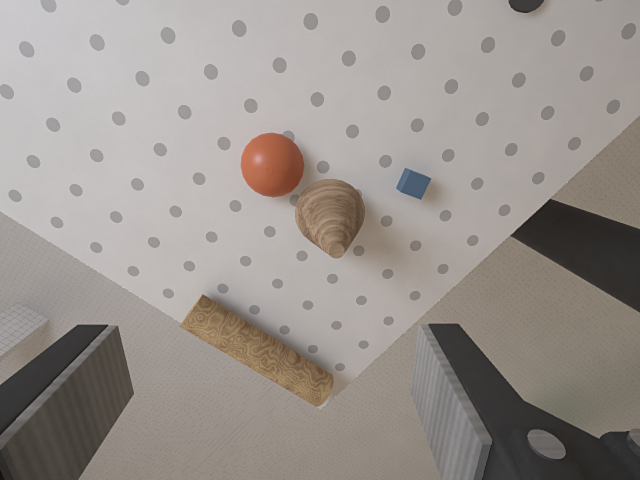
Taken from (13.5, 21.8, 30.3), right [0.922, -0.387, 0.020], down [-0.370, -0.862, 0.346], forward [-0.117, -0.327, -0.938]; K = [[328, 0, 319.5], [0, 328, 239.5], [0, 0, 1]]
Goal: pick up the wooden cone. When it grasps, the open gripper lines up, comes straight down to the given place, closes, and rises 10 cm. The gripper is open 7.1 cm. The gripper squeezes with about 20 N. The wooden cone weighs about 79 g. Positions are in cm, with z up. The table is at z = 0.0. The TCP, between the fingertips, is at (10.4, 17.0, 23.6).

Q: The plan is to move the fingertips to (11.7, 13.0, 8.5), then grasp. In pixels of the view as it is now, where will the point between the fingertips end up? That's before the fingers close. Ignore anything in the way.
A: (337, 249)

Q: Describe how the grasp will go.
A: It's held firmly, and lifts cleanly.
